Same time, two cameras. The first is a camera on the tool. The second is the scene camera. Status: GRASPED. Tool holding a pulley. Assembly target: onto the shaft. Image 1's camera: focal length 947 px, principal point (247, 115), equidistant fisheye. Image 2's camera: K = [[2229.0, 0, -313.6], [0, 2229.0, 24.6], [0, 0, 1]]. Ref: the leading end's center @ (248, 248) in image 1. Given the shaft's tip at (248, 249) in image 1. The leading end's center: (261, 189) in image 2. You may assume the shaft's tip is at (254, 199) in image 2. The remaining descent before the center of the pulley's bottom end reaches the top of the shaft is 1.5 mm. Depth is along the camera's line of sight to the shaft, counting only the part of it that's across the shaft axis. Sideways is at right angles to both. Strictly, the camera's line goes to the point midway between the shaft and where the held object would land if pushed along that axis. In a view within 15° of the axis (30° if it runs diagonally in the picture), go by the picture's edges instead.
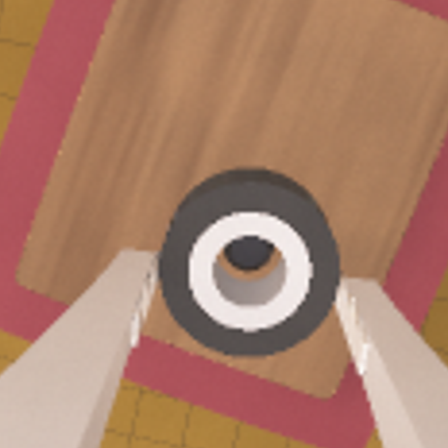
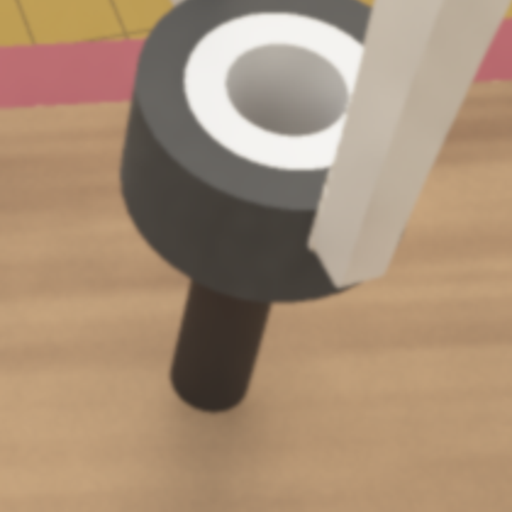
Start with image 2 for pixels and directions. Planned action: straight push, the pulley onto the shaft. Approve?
Yes. It's lined up and straight, so push it straight on.
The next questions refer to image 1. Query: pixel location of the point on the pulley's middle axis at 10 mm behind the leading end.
(249, 261)
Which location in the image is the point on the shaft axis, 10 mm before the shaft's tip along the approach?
(249, 262)
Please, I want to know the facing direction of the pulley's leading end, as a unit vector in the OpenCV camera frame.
[-0.01, -0.09, 1.00]
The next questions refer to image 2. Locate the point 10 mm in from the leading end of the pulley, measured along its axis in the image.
(275, 132)
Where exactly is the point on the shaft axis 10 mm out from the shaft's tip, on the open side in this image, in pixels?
(268, 143)
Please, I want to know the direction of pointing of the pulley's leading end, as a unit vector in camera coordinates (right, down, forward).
[0.04, 0.65, 0.76]
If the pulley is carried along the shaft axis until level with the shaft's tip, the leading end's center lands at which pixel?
(259, 197)
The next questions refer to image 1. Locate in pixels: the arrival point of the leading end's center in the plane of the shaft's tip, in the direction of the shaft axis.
(248, 246)
